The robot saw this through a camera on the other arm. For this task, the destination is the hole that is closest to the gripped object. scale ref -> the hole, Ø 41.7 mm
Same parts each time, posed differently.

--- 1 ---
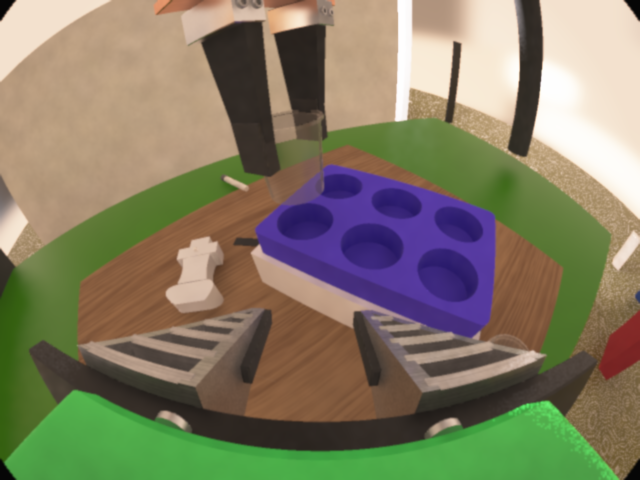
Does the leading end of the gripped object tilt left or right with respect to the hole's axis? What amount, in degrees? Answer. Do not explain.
right, 2°

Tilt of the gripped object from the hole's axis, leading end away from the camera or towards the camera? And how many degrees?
towards, 2°

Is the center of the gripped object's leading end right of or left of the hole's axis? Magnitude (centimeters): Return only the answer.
left, 0.25 cm

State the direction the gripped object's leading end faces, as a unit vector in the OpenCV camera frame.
[0.10, 0.72, 0.68]

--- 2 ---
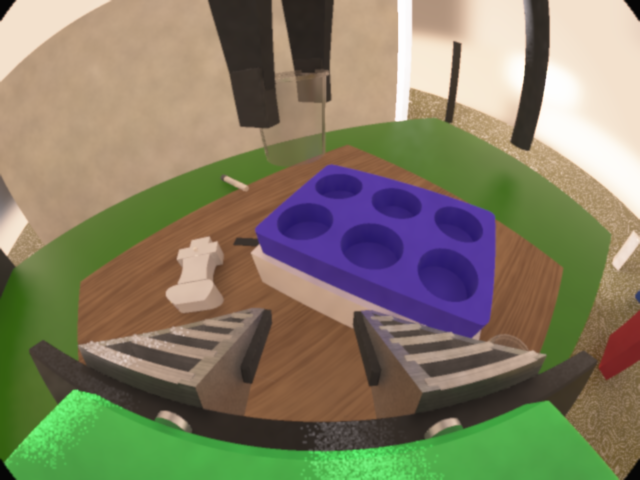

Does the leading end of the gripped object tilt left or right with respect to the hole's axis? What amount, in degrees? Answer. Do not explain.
0°

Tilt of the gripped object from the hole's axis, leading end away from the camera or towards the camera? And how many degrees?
0°

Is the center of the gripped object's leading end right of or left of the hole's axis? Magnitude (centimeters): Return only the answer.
0.00 cm

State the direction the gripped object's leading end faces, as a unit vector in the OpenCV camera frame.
[0.06, 0.71, 0.70]

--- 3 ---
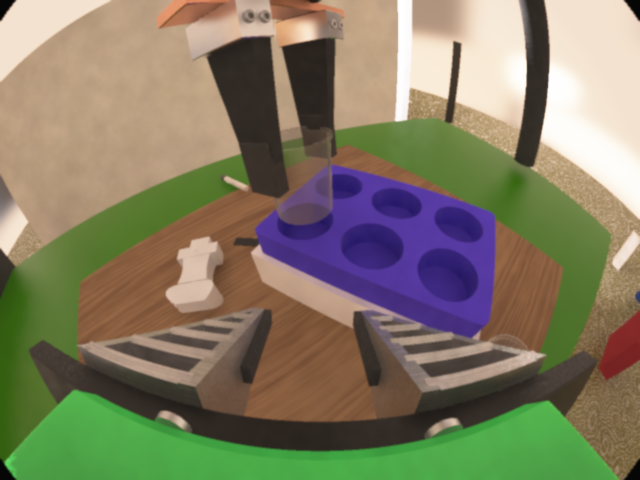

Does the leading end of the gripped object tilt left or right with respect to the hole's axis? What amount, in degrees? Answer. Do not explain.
right, 2°

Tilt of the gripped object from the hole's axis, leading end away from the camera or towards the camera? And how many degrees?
towards, 4°

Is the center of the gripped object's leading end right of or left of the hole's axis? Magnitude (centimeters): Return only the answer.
right, 0.13 cm

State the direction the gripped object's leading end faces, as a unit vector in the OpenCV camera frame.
[0.11, 0.74, 0.66]

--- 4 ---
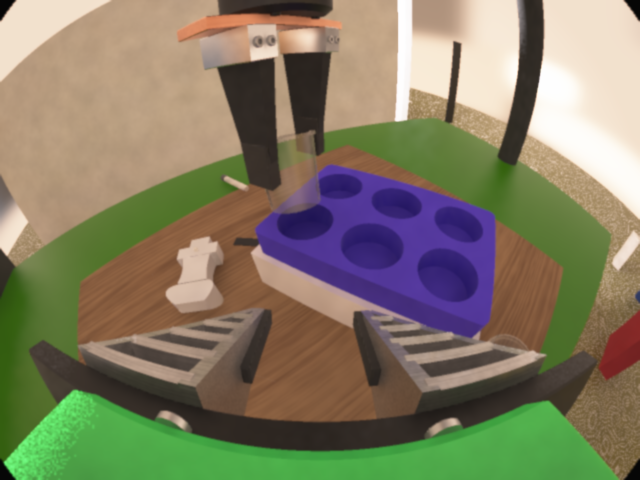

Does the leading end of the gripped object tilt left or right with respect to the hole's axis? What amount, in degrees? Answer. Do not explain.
right, 3°

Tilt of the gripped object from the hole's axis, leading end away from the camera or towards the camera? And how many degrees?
towards, 17°

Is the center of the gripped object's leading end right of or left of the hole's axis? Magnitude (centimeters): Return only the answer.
left, 0.47 cm

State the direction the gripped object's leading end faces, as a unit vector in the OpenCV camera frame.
[0.16, 0.87, 0.47]

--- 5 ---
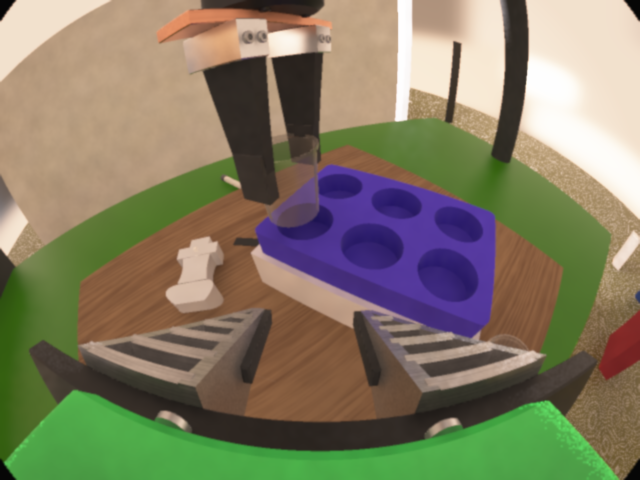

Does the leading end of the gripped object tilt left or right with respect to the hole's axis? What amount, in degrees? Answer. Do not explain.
right, 2°

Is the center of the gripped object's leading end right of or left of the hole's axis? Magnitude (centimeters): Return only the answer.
left, 0.68 cm

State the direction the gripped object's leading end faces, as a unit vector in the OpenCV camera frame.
[0.09, 0.71, 0.70]
